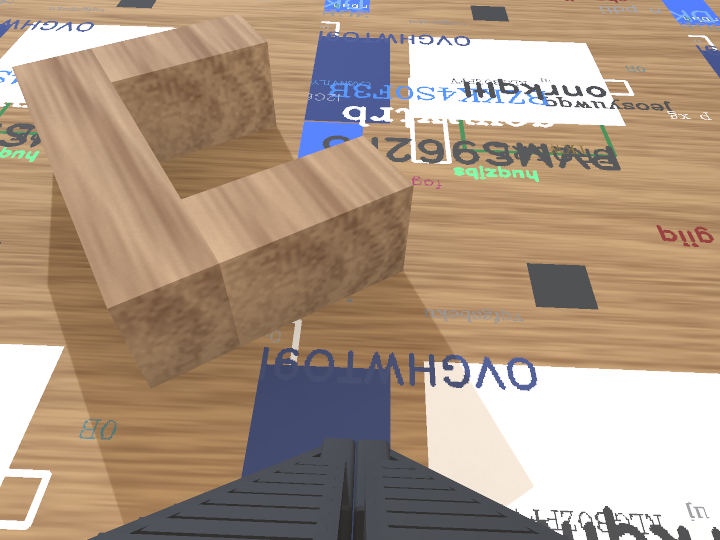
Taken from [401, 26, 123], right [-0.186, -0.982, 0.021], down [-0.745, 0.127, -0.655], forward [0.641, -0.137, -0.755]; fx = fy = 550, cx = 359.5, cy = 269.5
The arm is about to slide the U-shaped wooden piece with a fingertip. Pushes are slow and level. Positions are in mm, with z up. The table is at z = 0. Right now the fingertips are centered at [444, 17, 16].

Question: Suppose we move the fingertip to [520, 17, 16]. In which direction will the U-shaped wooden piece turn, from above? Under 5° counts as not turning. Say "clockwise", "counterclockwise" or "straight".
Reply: counterclockwise

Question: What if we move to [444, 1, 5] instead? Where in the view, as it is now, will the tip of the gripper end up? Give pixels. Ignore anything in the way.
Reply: [424, 467]

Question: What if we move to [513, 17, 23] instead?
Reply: [309, 201]

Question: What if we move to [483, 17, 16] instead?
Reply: [326, 306]
